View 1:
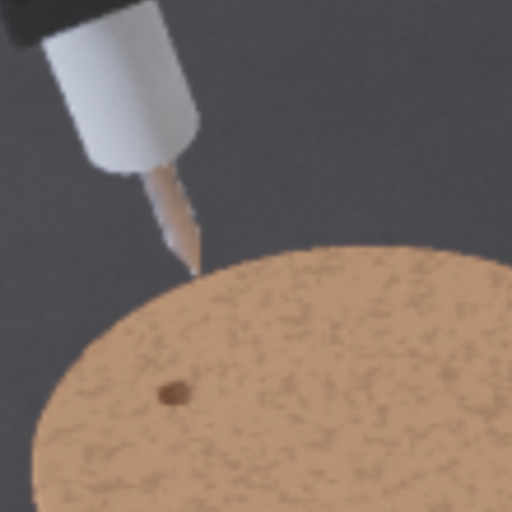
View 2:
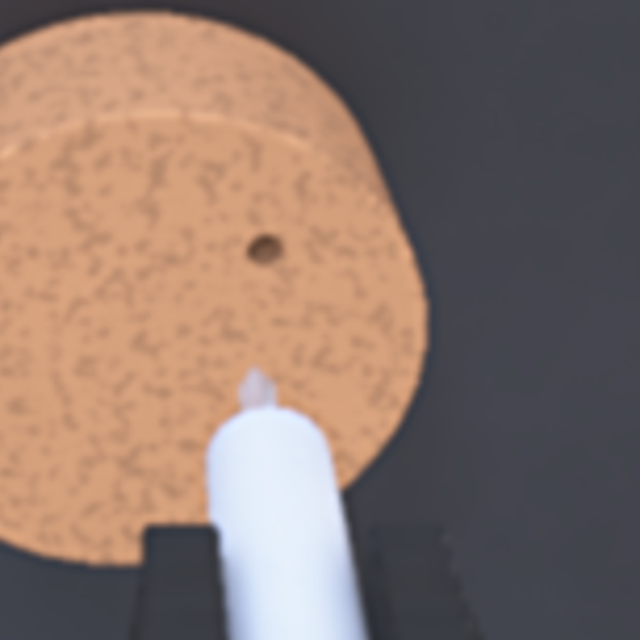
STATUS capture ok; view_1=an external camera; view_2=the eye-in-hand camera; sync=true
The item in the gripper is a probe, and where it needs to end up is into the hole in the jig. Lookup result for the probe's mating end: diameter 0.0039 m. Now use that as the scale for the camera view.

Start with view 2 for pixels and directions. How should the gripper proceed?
Swing the probe's tail end 12.8° away from the viewer, pivoting on its tip. Shift the probe 4.8 mm to the right and 2.4 mm toward the viewer. Then slide it straight in.

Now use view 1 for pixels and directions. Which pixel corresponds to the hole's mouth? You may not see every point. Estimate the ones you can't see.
(176, 393)

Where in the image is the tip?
(198, 274)

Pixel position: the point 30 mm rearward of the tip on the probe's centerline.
(125, 88)

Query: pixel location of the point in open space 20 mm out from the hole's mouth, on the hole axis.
(159, 260)

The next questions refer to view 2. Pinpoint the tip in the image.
(254, 368)

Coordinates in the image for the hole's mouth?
(265, 250)

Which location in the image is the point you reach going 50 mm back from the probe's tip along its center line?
(288, 607)

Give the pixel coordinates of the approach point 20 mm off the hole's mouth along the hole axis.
(290, 344)

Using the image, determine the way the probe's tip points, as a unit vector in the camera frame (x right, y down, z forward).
[0.00, -0.58, 0.81]

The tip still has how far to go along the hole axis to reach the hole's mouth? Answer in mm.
19.7 mm

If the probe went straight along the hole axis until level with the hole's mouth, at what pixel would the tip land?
(232, 274)

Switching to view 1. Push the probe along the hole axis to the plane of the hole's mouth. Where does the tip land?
(213, 406)

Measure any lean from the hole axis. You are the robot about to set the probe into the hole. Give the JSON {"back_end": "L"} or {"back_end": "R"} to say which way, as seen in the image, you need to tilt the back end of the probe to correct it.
{"back_end": "R"}
